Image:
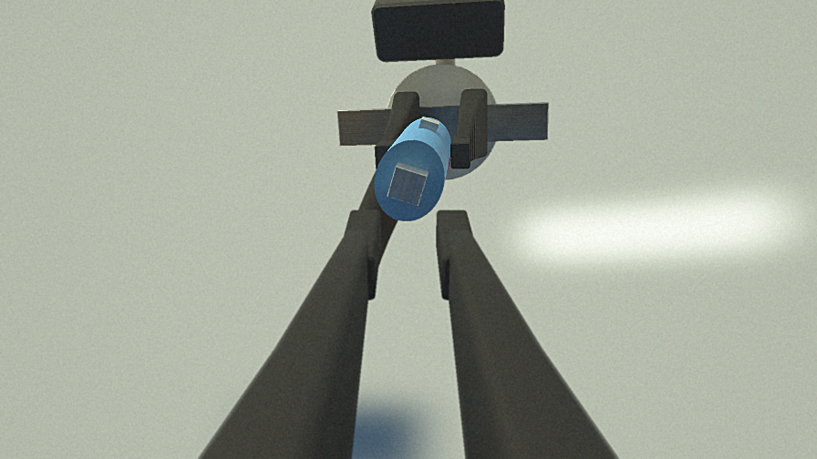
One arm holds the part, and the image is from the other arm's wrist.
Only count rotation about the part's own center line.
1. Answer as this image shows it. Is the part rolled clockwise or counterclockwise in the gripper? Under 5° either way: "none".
clockwise
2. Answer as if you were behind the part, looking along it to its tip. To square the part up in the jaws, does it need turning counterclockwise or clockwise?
clockwise
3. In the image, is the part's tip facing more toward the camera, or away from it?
toward
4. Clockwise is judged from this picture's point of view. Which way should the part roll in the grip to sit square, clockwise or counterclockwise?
counterclockwise
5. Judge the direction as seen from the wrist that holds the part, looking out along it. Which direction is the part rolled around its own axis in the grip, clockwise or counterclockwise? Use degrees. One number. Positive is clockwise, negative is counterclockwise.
-19
